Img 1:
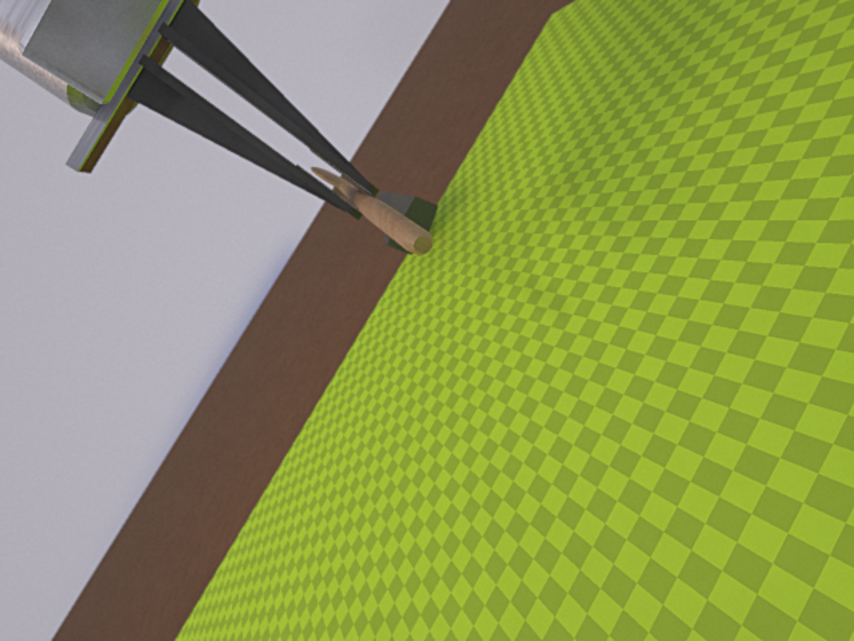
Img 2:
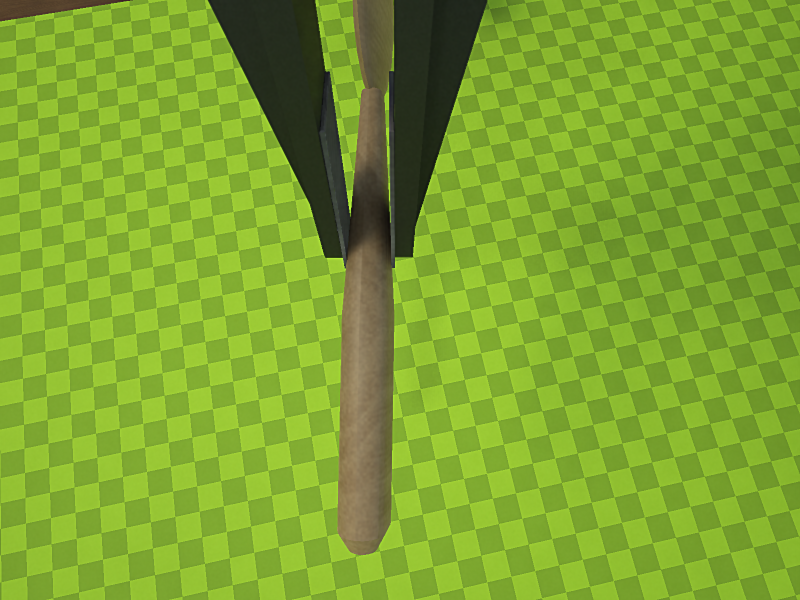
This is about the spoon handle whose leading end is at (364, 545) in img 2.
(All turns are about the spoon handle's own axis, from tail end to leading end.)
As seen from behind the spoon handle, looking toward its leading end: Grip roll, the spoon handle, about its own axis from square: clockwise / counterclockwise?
Clockwise
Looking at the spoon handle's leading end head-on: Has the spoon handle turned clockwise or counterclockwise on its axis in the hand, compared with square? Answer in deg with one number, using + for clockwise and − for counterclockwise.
-12
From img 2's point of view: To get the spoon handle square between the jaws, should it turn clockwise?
No
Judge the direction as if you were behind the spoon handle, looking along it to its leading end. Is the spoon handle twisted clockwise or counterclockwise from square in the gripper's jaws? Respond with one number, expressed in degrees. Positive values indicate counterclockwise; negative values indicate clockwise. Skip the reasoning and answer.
-12
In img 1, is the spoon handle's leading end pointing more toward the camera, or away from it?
Toward
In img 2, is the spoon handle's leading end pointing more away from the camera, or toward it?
Away
